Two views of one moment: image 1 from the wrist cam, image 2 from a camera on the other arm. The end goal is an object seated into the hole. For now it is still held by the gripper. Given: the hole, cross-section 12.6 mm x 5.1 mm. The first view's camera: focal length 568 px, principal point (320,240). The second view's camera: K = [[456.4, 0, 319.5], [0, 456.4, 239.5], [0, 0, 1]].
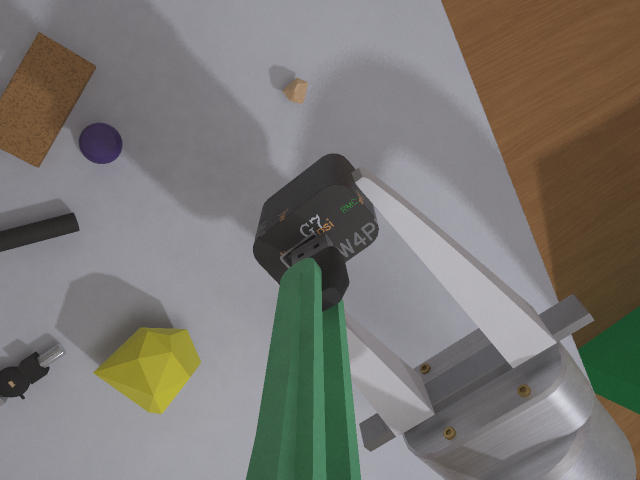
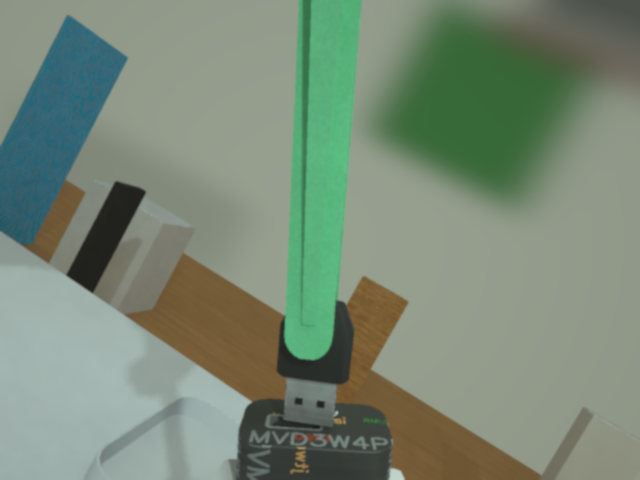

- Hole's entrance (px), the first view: (303,252)
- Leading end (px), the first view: (311,247)
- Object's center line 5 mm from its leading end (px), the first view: (312,255)
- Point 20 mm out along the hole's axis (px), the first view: (301,284)
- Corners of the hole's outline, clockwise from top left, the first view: (281,257), (313,234), (324,246), (292,269)
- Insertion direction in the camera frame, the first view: [0.00, -0.42, 0.91]
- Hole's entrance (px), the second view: (294,422)
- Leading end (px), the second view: (308,419)
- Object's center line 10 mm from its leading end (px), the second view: (312,381)
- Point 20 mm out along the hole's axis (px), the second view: (299,343)
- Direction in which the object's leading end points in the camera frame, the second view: [-0.09, 0.98, 0.19]
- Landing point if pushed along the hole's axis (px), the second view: (308,423)
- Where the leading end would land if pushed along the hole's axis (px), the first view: (311,245)
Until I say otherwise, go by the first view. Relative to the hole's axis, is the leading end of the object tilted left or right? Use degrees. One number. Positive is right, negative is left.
-4
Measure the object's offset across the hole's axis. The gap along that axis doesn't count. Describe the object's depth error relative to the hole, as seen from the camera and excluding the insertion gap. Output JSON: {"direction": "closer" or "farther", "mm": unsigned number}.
{"direction": "closer", "mm": 2.3}
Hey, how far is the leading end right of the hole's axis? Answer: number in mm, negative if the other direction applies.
2.5
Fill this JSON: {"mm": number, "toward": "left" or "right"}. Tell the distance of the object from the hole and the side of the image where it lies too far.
{"mm": 2.5, "toward": "right"}
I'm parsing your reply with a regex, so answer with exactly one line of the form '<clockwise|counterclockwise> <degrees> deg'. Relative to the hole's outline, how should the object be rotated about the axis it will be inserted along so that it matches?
counterclockwise 6 deg
